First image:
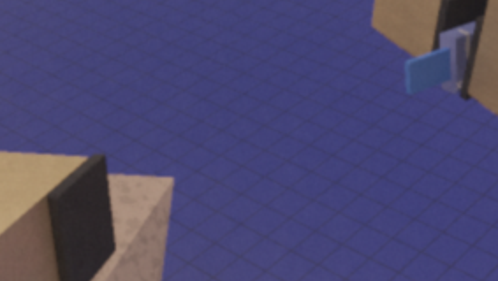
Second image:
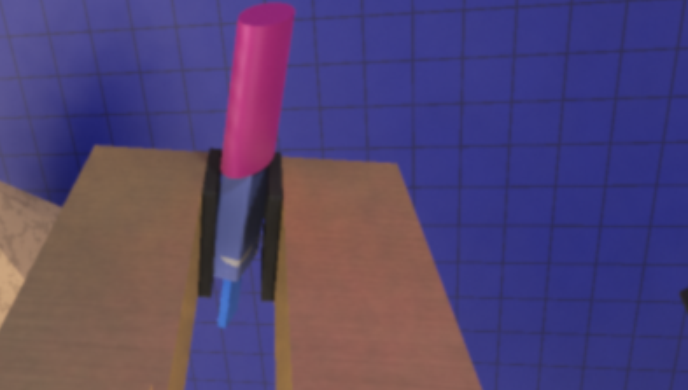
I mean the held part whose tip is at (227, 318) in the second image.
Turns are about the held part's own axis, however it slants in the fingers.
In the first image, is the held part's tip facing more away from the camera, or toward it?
toward

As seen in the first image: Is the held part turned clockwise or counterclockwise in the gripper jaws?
counterclockwise

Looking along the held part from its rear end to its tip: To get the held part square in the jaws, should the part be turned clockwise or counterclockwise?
counterclockwise

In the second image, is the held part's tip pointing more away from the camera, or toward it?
away

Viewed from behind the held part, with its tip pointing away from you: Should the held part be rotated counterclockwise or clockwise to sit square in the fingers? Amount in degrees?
counterclockwise, 16.4°
